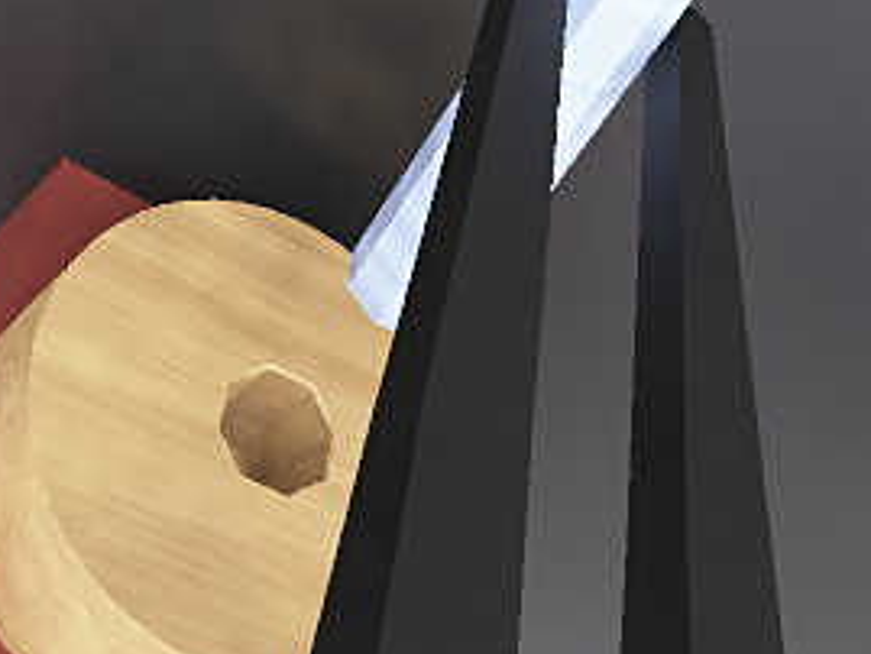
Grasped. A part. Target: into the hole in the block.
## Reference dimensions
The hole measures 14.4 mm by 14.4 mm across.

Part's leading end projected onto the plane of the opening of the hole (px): (272, 394)
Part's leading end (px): (398, 293)
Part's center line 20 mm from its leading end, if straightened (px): (513, 203)
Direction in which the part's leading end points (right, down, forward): [-0.50, 0.74, 0.46]
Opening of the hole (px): (279, 428)

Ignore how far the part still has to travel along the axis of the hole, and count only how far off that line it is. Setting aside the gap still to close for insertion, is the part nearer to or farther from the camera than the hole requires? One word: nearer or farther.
farther

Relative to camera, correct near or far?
Near
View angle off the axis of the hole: 40°
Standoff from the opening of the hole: 25.6 mm
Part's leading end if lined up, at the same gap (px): (408, 330)

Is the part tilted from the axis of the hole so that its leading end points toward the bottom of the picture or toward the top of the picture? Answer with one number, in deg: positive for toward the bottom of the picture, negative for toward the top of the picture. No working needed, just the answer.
+13

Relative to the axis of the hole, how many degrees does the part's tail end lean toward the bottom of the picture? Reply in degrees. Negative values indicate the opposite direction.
-13
